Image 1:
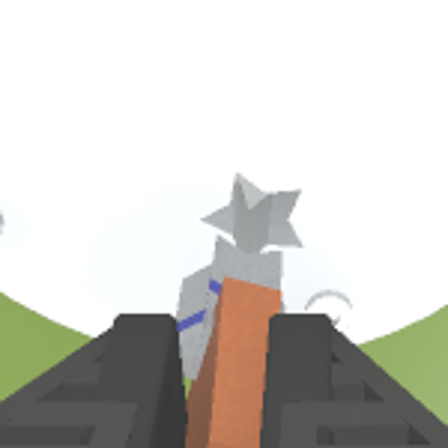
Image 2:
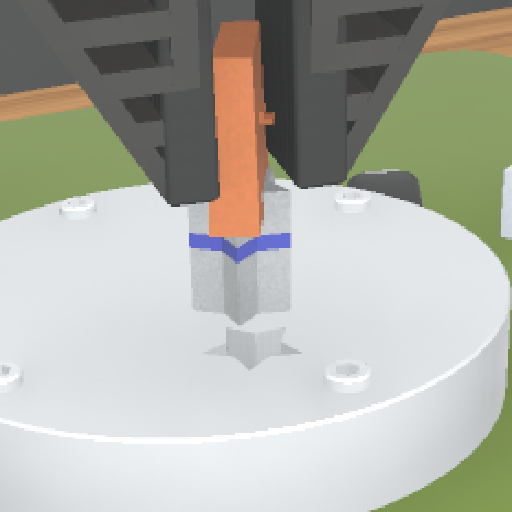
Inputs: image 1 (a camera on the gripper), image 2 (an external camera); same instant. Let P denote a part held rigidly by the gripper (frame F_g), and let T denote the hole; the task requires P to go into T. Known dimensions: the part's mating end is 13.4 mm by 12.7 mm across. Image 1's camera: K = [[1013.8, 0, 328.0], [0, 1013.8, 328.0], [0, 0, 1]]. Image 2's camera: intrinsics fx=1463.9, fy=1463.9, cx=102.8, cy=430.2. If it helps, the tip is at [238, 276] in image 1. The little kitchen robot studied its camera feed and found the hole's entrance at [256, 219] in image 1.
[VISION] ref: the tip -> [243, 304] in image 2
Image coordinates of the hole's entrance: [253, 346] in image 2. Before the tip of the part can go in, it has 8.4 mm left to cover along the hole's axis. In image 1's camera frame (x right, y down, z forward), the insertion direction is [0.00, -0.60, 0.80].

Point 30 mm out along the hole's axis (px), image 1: [240, 364]
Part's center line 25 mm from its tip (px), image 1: [224, 414]
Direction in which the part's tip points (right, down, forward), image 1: [-0.01, -0.63, 0.78]
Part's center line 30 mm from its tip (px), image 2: [237, 91]
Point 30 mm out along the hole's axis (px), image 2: [245, 142]
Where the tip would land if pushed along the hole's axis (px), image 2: [245, 358]
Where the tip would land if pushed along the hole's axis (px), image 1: [243, 241]
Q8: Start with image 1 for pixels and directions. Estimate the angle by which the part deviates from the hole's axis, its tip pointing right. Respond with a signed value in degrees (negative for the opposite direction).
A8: -1
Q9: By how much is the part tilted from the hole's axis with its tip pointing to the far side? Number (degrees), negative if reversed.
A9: -2
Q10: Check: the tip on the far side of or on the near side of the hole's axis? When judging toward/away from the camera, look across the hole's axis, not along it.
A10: Far side
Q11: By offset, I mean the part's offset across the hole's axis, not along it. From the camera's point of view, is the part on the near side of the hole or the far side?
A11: The far side.
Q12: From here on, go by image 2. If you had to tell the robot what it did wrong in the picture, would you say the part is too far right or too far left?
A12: I'd say it's too far left.
